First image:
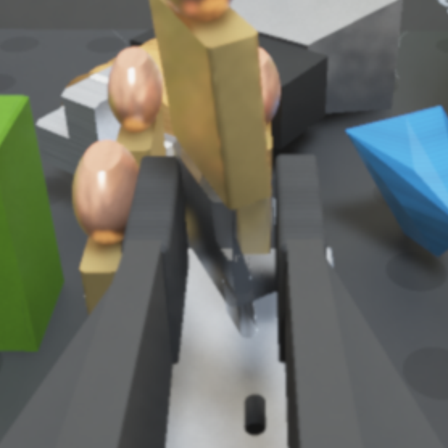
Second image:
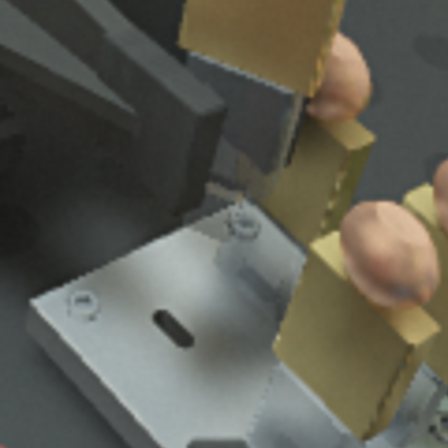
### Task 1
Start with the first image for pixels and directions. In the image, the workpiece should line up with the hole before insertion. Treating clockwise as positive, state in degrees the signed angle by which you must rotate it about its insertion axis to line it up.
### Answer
+25°

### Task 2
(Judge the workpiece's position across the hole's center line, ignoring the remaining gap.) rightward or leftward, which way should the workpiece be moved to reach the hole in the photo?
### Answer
rightward

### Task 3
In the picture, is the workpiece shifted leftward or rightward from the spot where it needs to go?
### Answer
It's shifted leftward.

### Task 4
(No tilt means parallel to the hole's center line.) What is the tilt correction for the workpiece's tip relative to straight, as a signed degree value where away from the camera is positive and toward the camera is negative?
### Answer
-4°

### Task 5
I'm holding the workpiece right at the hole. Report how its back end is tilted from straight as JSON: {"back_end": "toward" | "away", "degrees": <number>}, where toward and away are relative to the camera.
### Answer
{"back_end": "toward", "degrees": 4}

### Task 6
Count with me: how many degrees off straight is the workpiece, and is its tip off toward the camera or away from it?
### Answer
4 degrees, away from the camera.

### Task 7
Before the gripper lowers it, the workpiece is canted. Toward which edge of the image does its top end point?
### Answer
Left

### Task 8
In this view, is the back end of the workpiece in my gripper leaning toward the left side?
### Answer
Yes

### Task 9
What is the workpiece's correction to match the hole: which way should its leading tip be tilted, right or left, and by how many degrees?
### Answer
Left, 4 degrees

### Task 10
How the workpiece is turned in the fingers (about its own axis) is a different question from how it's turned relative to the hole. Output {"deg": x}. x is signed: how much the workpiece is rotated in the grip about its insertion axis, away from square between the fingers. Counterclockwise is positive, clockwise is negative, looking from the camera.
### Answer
{"deg": 25}

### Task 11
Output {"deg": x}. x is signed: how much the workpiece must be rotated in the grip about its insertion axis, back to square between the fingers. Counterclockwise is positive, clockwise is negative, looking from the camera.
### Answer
{"deg": -25}

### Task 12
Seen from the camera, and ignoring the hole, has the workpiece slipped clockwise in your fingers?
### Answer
No
